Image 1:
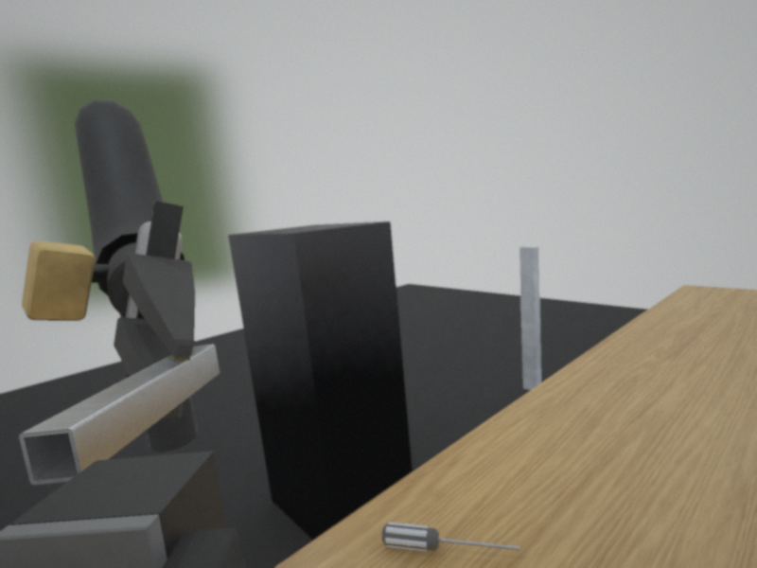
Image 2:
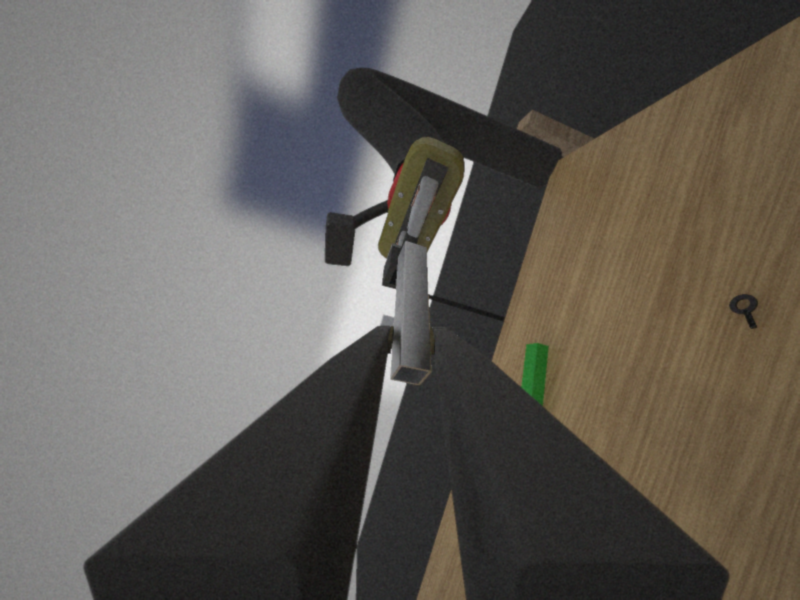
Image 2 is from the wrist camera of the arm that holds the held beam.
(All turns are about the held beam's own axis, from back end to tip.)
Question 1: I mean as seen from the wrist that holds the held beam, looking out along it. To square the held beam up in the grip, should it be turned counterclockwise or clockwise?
counterclockwise
